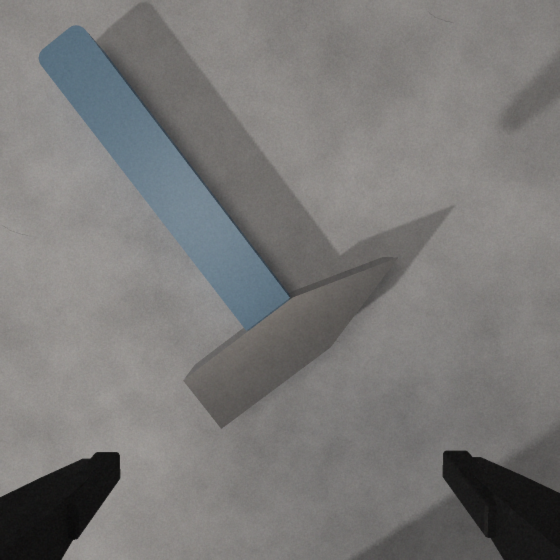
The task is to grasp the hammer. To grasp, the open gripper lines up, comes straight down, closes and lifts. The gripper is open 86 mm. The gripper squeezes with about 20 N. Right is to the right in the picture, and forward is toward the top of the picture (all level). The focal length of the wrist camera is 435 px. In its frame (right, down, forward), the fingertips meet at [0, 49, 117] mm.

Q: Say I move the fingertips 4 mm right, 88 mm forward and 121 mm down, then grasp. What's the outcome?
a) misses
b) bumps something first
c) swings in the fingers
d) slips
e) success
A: b

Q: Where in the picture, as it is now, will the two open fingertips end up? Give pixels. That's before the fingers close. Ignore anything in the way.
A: [206, 193] and [368, 192]

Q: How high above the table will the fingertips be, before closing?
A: 10 mm
